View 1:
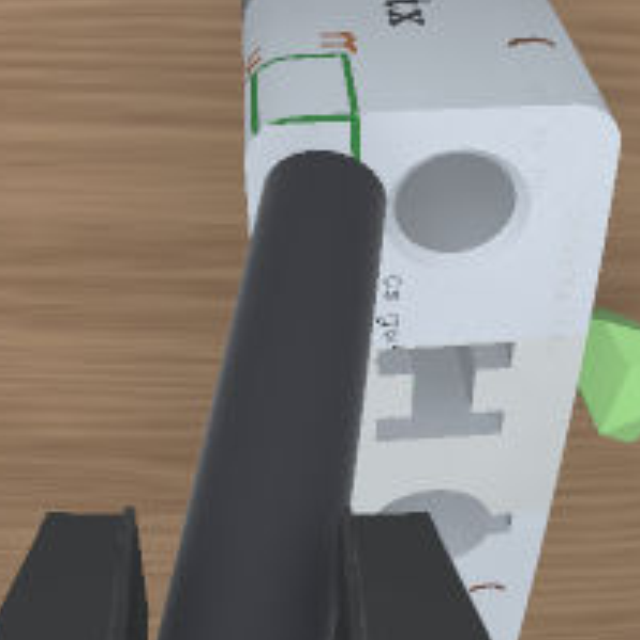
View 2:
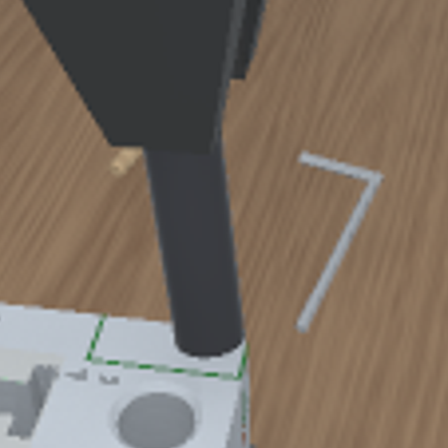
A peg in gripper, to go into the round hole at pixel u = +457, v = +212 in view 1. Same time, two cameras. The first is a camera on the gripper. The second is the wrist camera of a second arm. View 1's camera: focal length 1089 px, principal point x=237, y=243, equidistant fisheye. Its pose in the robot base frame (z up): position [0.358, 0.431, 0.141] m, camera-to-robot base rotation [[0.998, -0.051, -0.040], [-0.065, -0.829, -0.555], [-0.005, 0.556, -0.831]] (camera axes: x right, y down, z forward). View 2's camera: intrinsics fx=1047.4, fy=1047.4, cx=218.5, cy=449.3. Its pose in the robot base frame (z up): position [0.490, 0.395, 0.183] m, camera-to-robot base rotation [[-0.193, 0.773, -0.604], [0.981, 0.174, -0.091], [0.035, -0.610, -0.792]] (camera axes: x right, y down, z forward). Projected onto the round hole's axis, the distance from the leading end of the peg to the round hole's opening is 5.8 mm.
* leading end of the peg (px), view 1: x=324, y=198
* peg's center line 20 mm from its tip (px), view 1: x=298, y=349
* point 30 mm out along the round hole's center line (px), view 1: x=508, y=410
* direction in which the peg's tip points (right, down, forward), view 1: [0.17, -0.70, 0.69]
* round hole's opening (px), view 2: x=155, y=416
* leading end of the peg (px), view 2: x=210, y=337
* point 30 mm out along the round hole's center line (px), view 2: x=139, y=289
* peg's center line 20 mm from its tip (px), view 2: x=196, y=238
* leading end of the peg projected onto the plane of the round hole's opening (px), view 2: x=211, y=359
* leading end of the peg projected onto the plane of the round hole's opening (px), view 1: x=320, y=166
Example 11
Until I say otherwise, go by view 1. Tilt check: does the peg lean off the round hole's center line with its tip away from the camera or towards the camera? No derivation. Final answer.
towards
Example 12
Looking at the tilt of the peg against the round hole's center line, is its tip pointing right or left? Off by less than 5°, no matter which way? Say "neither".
right
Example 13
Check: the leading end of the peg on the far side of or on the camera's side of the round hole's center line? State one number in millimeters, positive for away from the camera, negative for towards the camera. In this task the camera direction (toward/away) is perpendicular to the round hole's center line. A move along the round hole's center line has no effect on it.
-9
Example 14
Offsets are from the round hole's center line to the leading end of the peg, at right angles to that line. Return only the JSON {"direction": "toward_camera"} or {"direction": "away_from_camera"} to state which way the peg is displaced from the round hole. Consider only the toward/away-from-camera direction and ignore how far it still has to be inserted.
{"direction": "toward_camera"}
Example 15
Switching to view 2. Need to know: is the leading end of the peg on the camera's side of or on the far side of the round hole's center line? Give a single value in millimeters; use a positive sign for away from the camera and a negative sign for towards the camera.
+12
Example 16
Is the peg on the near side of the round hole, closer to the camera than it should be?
No
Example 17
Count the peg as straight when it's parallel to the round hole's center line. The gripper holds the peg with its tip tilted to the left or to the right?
The tip is tilted to the right.
